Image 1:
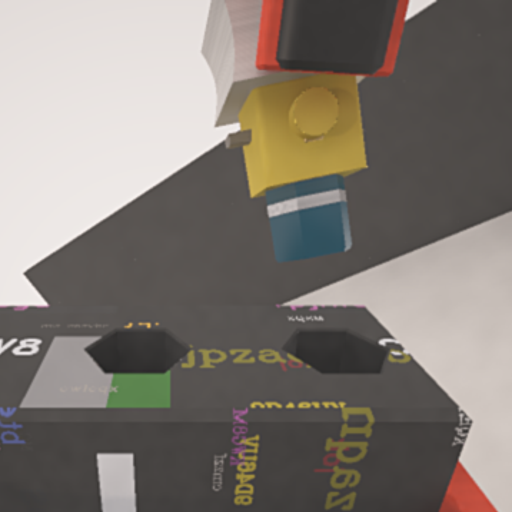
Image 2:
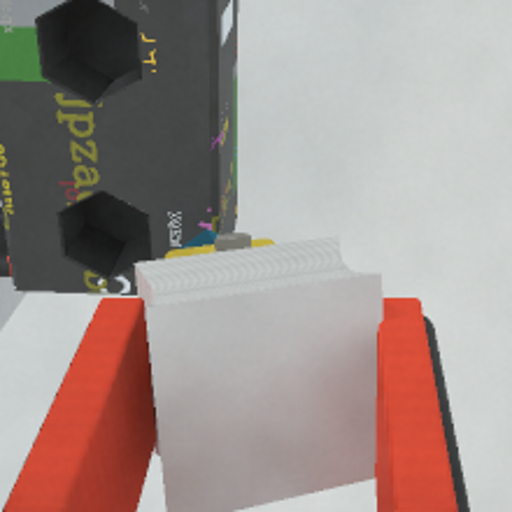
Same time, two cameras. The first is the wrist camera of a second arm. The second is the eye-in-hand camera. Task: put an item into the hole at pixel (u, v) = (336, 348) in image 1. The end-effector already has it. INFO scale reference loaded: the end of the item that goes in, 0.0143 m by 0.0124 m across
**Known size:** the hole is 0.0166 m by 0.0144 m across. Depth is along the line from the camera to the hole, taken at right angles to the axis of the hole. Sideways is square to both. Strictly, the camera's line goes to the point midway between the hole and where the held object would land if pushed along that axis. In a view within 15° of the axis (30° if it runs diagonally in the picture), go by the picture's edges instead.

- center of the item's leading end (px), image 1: [314, 255]
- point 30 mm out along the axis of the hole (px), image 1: [374, 144]
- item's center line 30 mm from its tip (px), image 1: [290, 82]
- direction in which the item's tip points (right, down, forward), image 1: [0.20, 0.96, 0.19]
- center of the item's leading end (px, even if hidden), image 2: [209, 271]
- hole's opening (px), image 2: [105, 236]
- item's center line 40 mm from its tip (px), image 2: [270, 390]
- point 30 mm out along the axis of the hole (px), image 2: [49, 343]
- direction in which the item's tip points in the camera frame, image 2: [-0.31, -0.25, 0.92]
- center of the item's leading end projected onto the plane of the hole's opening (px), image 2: [216, 241]
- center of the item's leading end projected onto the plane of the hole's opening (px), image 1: [307, 303]
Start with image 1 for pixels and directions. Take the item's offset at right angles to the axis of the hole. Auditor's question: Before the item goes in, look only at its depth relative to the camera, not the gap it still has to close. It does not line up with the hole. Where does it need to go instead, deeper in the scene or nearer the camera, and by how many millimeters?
Nearer the camera, 17.6 mm
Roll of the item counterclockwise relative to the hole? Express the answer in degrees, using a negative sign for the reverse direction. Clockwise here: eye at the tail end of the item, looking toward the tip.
3
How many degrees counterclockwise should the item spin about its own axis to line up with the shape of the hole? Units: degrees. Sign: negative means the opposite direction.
-3
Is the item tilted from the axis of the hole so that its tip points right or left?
right
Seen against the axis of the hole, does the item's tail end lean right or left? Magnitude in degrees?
left, 16 deg
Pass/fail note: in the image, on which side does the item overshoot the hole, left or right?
Left
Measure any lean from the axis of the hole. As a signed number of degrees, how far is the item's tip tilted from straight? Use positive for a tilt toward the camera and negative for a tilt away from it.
+12°
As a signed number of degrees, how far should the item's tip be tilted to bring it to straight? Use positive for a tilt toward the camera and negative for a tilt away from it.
-12°
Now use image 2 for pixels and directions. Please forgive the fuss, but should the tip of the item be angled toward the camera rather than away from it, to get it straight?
Yes
